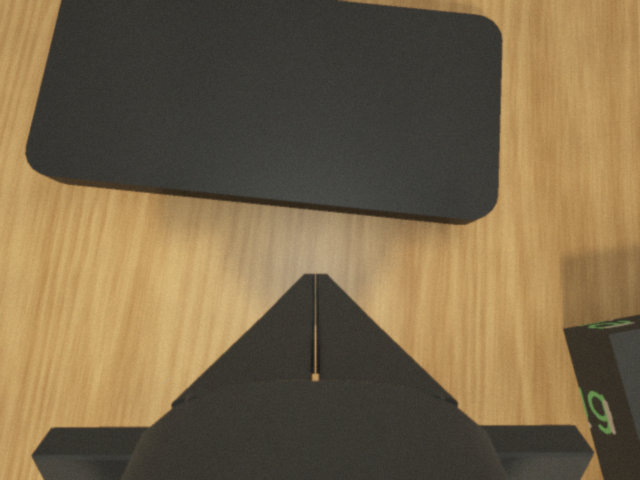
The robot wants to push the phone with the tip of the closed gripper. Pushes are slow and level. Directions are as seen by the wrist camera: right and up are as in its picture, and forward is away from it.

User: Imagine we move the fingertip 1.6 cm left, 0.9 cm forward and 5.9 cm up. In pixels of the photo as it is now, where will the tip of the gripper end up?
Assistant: (269, 117)

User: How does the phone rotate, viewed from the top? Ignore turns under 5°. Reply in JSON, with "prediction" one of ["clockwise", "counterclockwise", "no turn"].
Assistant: {"prediction": "no turn"}
